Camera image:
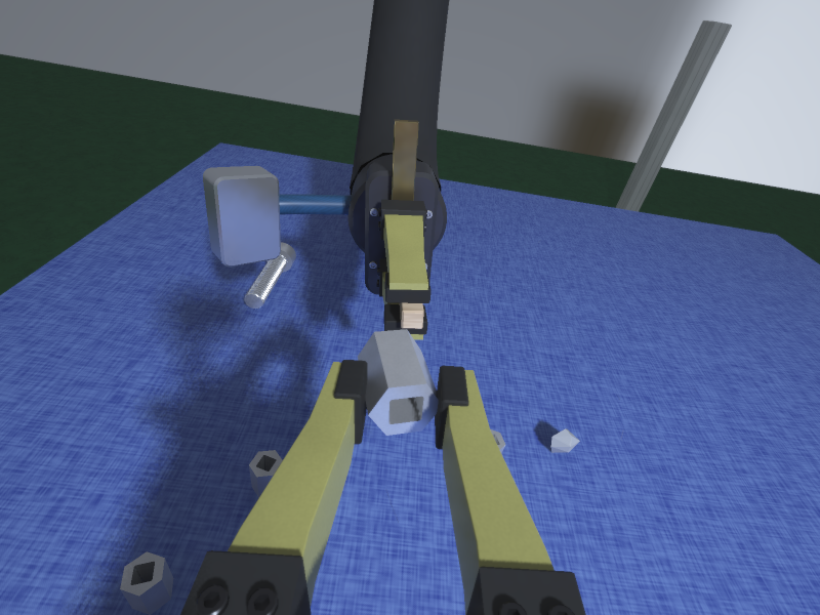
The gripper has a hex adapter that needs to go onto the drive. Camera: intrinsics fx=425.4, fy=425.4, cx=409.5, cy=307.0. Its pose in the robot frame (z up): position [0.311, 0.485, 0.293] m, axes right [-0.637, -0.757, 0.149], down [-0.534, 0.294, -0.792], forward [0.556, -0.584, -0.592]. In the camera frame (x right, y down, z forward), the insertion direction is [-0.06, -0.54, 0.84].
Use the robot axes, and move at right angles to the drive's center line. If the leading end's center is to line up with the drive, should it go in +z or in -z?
-z
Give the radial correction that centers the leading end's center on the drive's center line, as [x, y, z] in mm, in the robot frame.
[-8.1, -9.1, -11.7]
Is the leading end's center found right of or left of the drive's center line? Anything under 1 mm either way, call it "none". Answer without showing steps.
Left
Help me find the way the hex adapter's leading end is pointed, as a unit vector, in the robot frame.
[0.88, -0.47, -0.10]
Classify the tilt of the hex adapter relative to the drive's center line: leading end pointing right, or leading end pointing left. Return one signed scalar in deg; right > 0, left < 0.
-9
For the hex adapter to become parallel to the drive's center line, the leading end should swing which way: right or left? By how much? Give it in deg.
Right, 9°
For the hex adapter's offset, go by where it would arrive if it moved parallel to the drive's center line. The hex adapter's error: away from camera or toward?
Toward the camera.
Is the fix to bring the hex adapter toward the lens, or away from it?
Away from the lens, 13.9 mm.
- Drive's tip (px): [412, 320]
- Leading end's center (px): [389, 352]
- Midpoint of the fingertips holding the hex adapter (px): [402, 386]
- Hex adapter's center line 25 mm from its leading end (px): [404, 405]
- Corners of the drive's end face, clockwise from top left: [403, 312], [422, 313], [421, 328], [402, 328]
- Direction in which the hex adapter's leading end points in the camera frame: [-0.21, -0.53, 0.82]
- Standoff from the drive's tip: 38.3 mm
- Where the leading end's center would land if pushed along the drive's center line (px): [387, 295]
